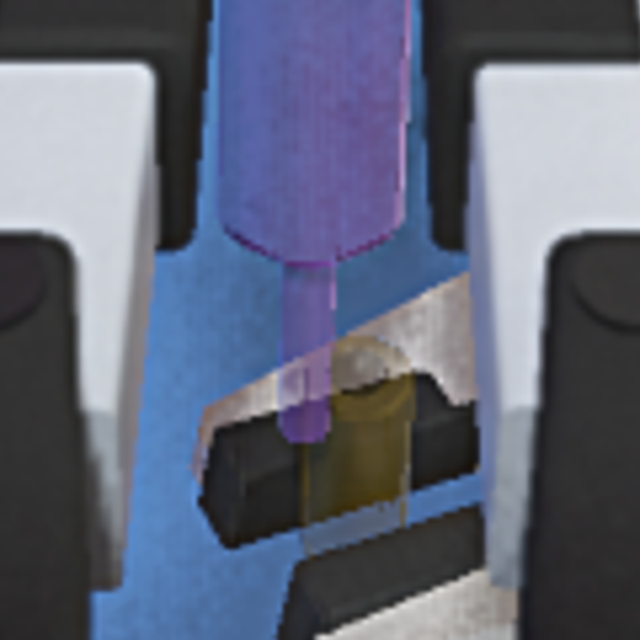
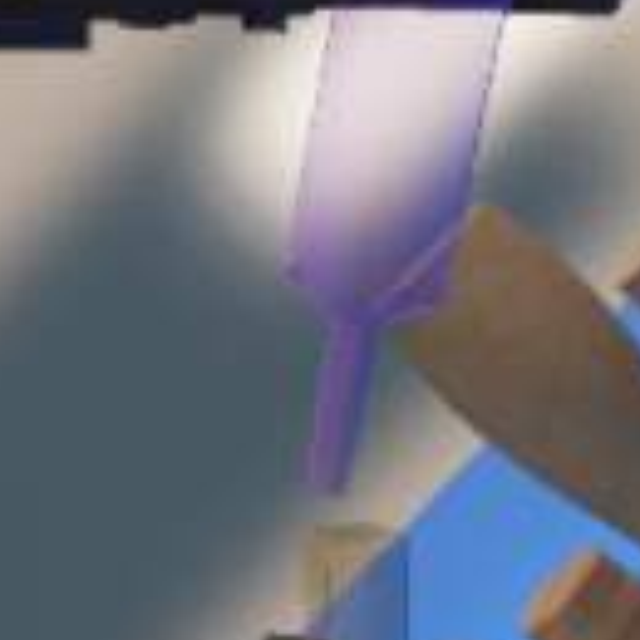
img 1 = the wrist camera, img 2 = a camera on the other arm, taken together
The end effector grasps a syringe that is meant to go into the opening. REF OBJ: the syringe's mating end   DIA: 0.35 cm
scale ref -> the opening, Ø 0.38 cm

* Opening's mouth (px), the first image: (359, 373)
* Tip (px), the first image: (304, 429)
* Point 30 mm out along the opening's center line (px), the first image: (371, 9)
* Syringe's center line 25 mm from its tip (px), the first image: (313, 66)
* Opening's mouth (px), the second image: (355, 535)
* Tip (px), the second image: (328, 488)
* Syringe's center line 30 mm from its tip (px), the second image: (408, 65)
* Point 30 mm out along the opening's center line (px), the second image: (365, 76)
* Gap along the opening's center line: 1.5 mm
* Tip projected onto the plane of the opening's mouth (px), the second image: (328, 508)
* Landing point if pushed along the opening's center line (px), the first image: (303, 445)
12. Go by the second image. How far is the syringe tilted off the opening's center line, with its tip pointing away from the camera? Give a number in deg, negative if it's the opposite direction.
8.6
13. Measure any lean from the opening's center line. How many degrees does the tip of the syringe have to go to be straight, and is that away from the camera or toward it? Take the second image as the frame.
8.6°, toward the camera
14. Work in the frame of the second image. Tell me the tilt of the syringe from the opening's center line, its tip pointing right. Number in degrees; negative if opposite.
-8.9
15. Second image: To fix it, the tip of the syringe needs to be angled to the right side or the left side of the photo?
It needs to be angled to the right side.
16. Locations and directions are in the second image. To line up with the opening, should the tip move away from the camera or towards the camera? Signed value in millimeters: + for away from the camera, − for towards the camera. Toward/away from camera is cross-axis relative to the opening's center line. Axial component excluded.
-6.3
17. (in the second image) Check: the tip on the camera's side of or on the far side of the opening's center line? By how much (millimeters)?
Far side, 6.3 mm
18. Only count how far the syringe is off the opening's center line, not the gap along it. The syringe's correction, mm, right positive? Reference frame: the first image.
3.3 mm
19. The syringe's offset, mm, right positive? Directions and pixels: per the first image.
-3.3 mm
